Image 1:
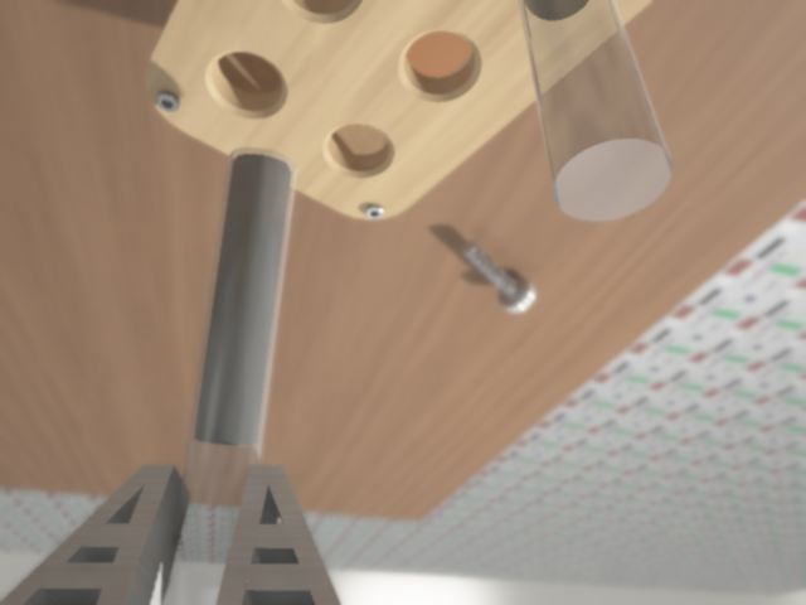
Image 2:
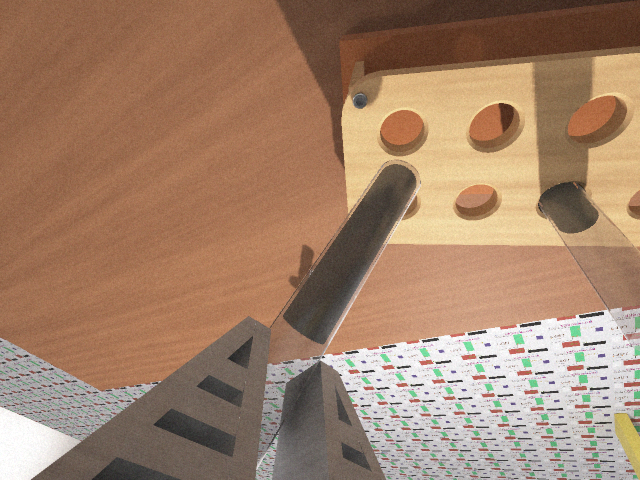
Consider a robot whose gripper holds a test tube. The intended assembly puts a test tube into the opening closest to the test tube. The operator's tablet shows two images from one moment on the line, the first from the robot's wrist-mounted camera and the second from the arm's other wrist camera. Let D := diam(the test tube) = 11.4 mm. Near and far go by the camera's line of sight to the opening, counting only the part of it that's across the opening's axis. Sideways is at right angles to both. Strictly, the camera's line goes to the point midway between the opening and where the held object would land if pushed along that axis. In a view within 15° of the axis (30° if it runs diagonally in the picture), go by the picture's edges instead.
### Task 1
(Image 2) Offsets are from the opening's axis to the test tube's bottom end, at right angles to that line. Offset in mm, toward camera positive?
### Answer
-5.6 mm
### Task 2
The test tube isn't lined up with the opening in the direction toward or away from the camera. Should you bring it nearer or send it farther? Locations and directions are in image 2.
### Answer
Nearer
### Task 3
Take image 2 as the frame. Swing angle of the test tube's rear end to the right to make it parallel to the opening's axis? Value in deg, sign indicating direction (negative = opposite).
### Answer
26.7
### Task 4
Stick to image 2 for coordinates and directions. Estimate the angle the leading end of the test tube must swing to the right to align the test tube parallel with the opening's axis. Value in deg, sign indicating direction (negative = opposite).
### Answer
-26.7
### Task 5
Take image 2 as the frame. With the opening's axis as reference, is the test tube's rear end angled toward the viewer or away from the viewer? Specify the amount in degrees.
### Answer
Away, 9.7°
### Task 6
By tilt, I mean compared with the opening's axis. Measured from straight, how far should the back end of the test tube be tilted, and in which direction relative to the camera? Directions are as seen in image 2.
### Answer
9.7°, toward the camera
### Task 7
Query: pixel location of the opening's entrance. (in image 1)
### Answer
(247, 86)
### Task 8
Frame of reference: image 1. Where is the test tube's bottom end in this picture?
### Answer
(263, 158)
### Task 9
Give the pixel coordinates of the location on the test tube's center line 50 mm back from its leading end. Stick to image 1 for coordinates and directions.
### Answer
(223, 459)
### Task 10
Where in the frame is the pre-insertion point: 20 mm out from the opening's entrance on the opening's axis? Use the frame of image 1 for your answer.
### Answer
(227, 166)
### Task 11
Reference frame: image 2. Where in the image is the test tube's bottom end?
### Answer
(401, 175)
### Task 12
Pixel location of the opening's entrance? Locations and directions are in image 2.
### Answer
(402, 133)
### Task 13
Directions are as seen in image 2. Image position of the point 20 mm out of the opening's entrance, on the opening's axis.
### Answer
(406, 167)
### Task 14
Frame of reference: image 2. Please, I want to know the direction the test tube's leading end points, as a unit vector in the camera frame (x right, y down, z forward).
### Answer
[0.52, -0.73, 0.44]
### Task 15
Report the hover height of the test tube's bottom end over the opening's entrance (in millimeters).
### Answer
13.8 mm
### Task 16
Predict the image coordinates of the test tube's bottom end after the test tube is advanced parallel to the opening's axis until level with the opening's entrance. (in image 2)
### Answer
(398, 152)
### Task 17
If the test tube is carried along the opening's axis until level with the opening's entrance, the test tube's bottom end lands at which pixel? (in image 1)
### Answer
(274, 105)
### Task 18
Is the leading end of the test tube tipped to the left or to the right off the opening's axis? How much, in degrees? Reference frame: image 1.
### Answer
Left, 4.3°
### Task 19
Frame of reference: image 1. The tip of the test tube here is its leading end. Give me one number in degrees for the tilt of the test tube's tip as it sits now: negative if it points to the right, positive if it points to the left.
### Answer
+4.3°
